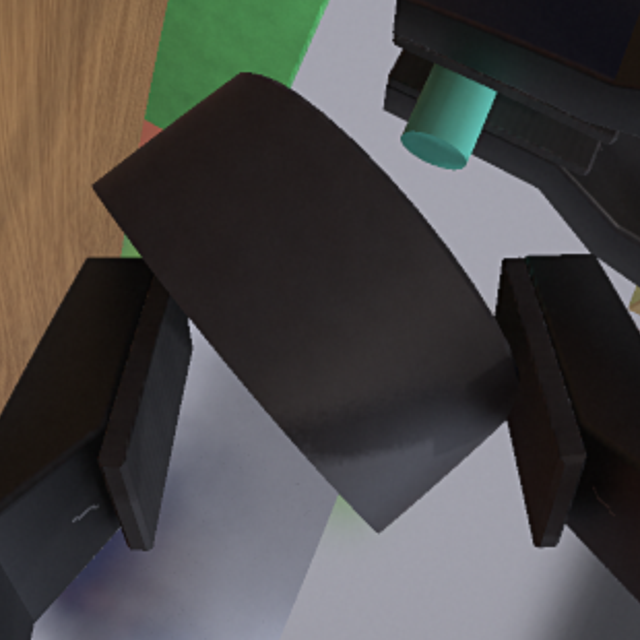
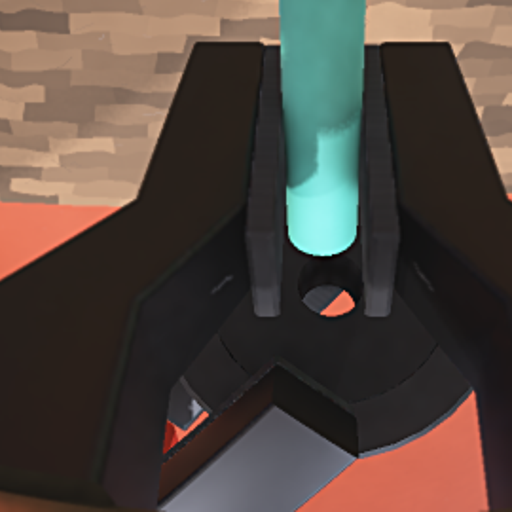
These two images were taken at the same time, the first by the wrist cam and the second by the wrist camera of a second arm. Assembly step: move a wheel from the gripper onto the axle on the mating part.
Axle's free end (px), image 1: (433, 151)
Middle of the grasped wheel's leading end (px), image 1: (371, 247)
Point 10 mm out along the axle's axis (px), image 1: (401, 223)
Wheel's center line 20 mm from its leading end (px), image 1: (238, 357)
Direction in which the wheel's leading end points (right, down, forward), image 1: [0.76, -0.61, 0.22]
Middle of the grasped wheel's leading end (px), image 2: (330, 283)
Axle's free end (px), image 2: (322, 229)
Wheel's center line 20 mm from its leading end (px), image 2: (327, 310)
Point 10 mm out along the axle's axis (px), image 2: (322, 279)
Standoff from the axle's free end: 13.6 mm
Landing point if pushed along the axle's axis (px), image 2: (331, 218)
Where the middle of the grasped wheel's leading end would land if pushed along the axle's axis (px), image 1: (416, 148)
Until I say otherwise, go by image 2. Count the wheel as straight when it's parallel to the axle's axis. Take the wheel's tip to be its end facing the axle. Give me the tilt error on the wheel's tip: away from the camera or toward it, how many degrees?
Toward the camera, 25°
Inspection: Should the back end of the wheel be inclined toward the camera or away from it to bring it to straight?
The back end should be inclined 25° toward the camera.
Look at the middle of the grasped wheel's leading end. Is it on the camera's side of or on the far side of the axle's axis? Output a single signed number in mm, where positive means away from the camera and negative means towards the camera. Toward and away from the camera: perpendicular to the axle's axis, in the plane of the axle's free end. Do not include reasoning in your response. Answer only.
2.1
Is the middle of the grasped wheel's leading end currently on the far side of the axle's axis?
Yes
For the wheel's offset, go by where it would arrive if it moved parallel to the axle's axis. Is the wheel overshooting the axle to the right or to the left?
right
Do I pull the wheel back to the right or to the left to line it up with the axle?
left
